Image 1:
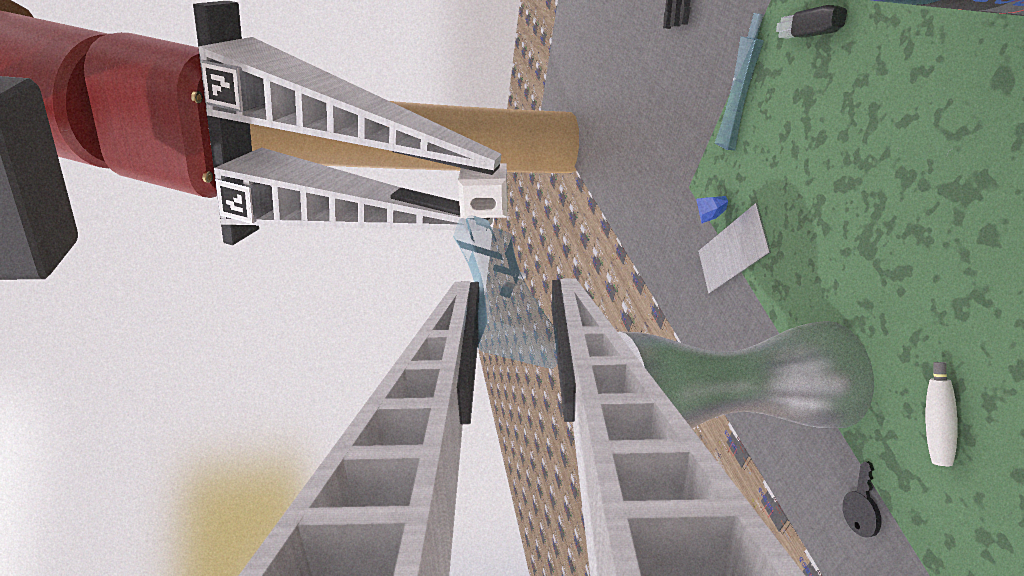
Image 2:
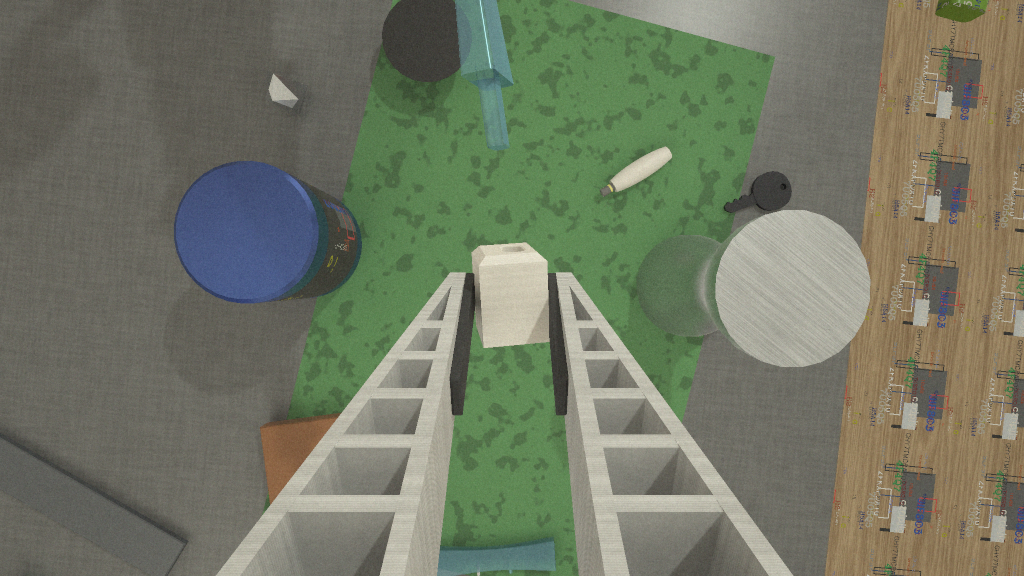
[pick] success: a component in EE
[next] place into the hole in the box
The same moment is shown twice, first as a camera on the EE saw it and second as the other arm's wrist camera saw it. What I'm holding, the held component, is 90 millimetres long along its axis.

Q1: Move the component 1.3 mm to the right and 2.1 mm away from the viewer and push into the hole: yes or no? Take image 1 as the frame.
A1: No. Swing the component's tail end 9 deg to the left and 6 deg away from the viewer, pivoting on its tip. Twist it 23 deg anticlockwise, as seen from its tail end. Then make that move, and slide it straight in.
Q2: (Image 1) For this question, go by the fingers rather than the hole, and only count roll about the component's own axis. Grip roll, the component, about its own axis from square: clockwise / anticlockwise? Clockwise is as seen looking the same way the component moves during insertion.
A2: Clockwise
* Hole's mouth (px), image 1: (483, 203)
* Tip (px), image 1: (477, 222)
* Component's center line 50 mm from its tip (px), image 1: (497, 276)
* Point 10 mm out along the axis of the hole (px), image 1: (482, 213)
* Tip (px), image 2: (498, 147)
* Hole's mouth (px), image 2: (512, 248)
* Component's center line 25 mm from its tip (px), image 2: (482, 37)
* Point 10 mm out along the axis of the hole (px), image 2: (510, 207)
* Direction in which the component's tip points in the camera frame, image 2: [0.15, 0.99, 0.08]
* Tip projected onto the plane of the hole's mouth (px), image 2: (503, 249)
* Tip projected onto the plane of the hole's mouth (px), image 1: (480, 198)
